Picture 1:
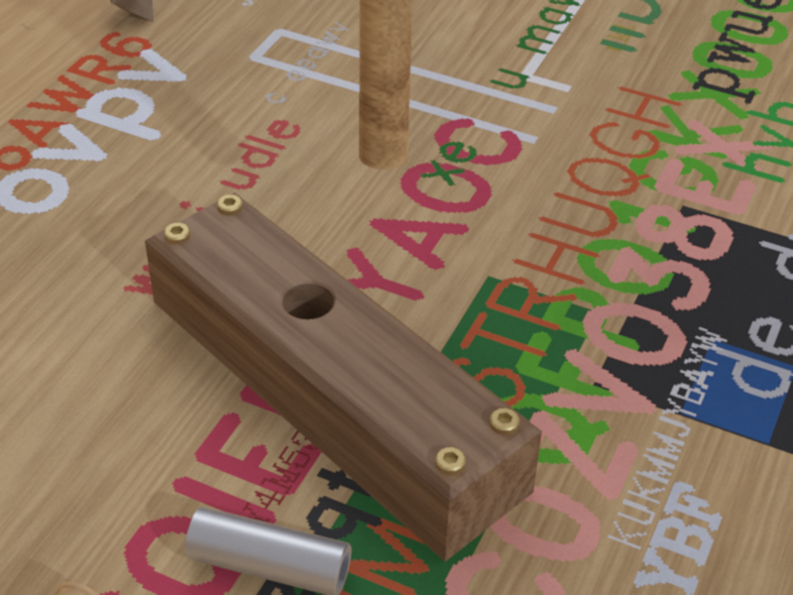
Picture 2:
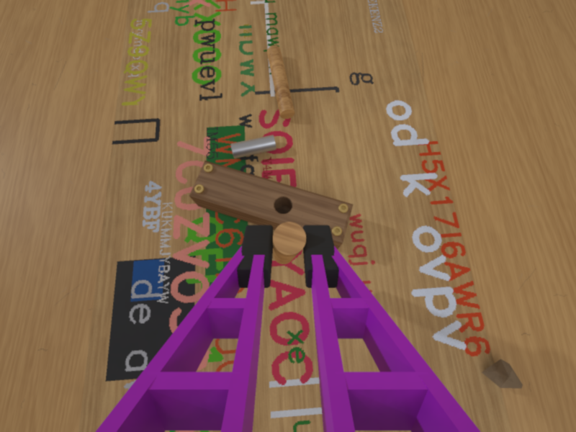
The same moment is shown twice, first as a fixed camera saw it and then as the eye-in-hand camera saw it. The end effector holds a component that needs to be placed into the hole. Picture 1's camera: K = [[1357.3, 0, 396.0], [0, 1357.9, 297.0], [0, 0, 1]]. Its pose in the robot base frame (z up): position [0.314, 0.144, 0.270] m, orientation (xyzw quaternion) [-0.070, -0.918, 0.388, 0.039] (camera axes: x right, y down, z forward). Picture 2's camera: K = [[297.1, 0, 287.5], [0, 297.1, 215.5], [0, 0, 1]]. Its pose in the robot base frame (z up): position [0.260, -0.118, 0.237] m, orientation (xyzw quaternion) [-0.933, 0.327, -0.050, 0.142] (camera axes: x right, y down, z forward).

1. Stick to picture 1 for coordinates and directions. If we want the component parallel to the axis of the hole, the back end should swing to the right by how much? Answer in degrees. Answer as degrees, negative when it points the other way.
0

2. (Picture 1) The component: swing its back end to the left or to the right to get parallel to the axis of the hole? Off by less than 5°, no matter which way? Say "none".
none

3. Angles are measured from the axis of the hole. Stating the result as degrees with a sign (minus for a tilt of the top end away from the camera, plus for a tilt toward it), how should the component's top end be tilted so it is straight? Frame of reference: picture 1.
+6°

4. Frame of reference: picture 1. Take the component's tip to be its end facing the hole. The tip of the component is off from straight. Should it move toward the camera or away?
away

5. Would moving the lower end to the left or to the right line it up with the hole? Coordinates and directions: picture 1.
left

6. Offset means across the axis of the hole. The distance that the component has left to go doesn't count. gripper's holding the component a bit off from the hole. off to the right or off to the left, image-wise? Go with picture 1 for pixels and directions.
to the right

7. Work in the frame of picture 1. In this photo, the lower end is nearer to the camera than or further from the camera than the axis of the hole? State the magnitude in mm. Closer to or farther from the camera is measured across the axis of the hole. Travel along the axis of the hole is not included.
further, 28.9 mm

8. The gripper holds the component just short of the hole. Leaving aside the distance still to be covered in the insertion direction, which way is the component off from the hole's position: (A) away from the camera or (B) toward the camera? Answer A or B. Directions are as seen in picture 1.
A
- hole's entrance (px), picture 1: x=308, y=299
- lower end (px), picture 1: x=383, y=156
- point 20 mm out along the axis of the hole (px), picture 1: x=305, y=231
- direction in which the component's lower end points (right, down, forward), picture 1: [-0.02, 0.79, 0.62]
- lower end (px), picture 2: x=283, y=253
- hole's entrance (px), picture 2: x=283, y=204
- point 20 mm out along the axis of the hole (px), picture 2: x=282, y=193
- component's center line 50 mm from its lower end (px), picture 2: x=287, y=242
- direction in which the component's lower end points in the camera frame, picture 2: [-0.05, 0.21, 0.98]
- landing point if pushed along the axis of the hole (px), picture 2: x=283, y=258
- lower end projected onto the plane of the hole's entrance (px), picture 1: x=382, y=213
